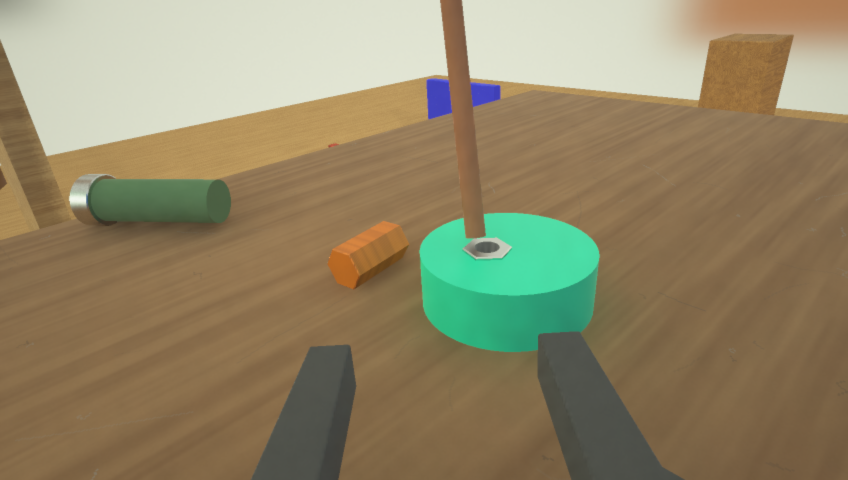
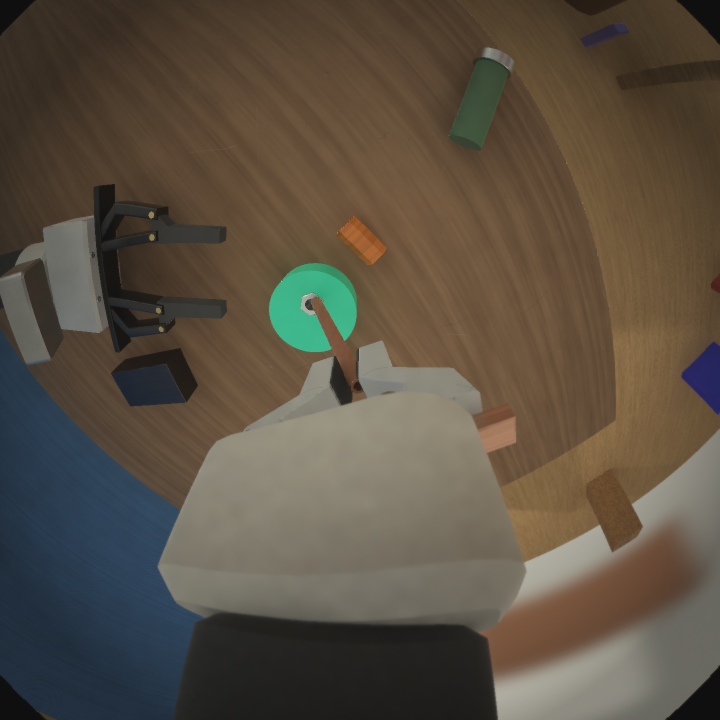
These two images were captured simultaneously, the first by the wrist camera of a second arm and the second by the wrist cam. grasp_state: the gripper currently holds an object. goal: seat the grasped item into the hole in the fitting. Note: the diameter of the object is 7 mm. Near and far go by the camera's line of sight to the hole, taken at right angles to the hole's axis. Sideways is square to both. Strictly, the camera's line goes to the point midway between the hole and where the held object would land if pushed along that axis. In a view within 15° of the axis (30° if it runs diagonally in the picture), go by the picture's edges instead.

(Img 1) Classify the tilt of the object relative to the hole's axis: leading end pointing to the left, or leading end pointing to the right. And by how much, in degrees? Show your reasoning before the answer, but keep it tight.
Leading end at (475, 236)
50 mm back along its center line: (460, 87)
If it were straight, that would be at (474, 87)
The difference has a component of 15.3 px to the left
At about 3.2 px/mm, that's 15.3 / 3.2 = 4.8 mm
Its back end leans asin(4.8 / 50) = 6° that way, so its leading end points to the right
Answer: 6° right

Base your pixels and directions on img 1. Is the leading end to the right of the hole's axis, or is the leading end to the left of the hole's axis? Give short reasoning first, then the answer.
Leading end at (475, 236), hole at (487, 247)
Gap along the axis ≈ 2.6 mm
Pushed straight in, it lands at (475, 243)
Its miss has a component of 11.2 px to the left
Scale that way ≈ 2.93 px/mm
Offset = 11.2 / 2.93 = 3.8 mm
Answer: Left

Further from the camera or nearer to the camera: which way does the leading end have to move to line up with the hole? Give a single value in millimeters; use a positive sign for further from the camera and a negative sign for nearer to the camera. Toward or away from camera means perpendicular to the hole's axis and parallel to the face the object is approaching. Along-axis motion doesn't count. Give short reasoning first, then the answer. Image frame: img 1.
Img 1: leading end at (475, 236), hole at (487, 247)
Img 2: leading end at (316, 301), hole at (311, 304)
Let g be the gap along the axis, d the offset away from img 1's camera, and s the offset to the right in img 1
s ≈ -3.8 mm
In img 1 it looks 3.6 mm out along the axis: 0.89 g + 0.46 d + 0.01 s = 3.6
In img 2 it looks 2.2 mm across the axis (right is positive): 0.99 d + 0.17 s = 2.2
Solving: g = 2.6 mm, d = 2.9 mm
Answer: -2.9

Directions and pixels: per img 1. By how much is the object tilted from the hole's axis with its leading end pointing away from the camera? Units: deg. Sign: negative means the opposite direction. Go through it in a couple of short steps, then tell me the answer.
If it were straight, the object would be seen about 64° from end-on
It's seen about 80° from end-on
Its back end leans 80 - 64 = 16° further from the camera, so its leading end points nearer to the camera
Answer: -16

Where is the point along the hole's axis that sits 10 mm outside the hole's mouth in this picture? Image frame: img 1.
(487, 220)

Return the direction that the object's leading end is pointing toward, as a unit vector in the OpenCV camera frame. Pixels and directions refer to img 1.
[0.12, 0.98, 0.16]

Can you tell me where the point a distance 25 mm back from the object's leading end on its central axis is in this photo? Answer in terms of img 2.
(323, 315)

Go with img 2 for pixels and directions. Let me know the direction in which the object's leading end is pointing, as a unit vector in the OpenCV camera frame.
[-0.28, -0.48, 0.83]

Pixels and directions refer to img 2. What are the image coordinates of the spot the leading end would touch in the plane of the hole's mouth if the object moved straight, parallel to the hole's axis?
(316, 300)

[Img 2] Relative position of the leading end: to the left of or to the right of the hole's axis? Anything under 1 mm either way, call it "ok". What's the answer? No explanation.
Right

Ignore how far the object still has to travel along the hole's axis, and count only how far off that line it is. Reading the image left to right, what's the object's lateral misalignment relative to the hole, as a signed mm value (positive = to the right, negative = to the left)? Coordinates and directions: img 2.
+2.2 mm

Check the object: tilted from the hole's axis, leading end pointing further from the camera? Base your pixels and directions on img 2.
Yes

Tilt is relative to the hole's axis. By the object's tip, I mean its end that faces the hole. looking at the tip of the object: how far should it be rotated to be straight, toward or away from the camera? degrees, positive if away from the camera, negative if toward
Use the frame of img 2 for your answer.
-8°
